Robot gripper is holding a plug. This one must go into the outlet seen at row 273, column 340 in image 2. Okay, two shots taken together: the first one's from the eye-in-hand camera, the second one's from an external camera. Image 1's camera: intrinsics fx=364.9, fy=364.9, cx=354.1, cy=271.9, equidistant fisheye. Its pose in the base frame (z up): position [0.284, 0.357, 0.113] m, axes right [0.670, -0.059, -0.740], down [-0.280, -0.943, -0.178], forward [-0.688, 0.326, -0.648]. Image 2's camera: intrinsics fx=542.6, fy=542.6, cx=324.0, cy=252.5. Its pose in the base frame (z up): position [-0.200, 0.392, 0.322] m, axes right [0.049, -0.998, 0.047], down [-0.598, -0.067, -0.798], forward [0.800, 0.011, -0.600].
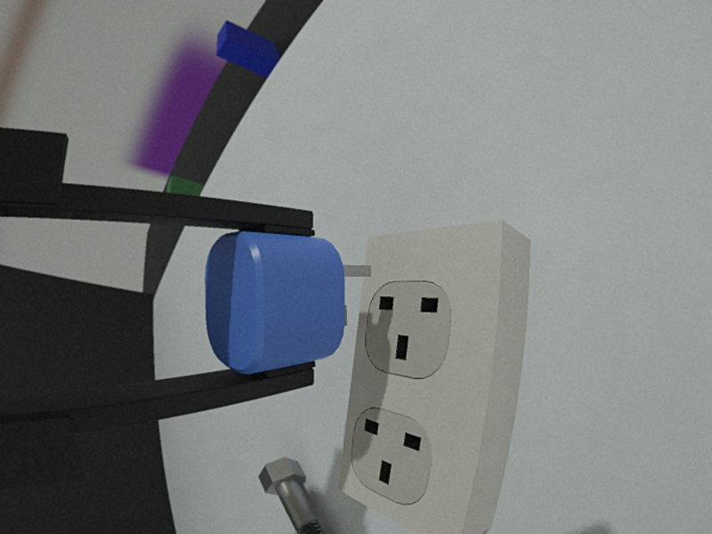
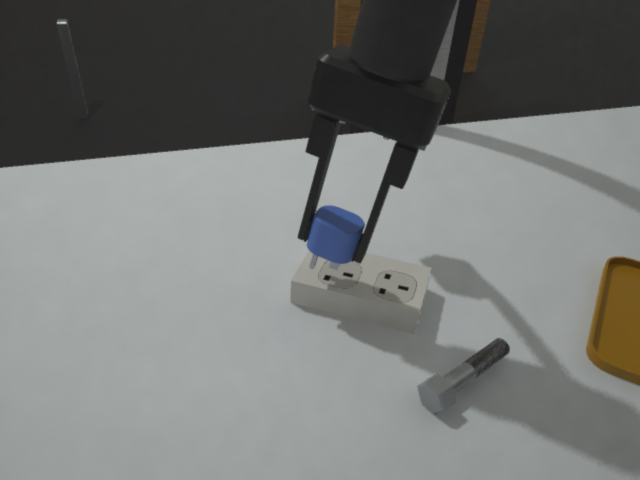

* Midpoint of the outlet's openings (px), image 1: (404, 328)
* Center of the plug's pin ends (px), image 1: (344, 295)
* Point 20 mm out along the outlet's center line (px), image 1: (367, 324)
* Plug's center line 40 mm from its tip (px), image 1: (255, 301)
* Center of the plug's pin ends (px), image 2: (325, 264)
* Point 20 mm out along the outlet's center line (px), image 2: (341, 255)
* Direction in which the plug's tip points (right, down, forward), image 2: [-0.25, 0.80, 0.55]
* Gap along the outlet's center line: 18.7 mm
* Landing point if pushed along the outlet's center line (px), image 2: (324, 280)
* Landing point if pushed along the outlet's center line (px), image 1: (377, 301)

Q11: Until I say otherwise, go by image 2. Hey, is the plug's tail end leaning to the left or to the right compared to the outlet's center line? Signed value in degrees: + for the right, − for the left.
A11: 11

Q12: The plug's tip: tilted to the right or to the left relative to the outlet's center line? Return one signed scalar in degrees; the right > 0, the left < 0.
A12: -11

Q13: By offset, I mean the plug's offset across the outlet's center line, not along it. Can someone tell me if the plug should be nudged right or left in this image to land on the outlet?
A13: It should be nudged right.

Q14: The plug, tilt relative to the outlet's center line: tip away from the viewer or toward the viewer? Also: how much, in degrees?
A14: Toward, 3°

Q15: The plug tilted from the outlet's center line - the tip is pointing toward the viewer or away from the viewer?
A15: Toward

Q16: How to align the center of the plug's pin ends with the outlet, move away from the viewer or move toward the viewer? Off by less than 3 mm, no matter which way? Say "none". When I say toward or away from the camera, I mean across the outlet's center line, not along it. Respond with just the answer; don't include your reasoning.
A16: Away

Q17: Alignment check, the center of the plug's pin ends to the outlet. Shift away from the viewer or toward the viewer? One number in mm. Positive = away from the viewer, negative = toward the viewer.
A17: 13.1

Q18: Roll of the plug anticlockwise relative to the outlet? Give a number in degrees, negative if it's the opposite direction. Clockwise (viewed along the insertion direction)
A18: -1

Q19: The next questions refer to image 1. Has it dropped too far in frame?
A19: No

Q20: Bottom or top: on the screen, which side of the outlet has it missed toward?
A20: top
